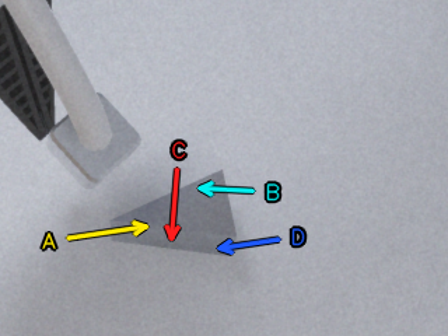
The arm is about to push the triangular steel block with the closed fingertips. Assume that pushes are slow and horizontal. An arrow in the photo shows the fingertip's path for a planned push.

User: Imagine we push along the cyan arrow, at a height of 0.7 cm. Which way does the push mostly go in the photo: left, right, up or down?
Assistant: left

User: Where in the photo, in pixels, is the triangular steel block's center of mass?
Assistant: [188, 219]

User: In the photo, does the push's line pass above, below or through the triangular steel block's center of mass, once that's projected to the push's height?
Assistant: Above it

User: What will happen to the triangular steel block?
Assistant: It slides, and turns counterclockwise by about 40° (seen from above).
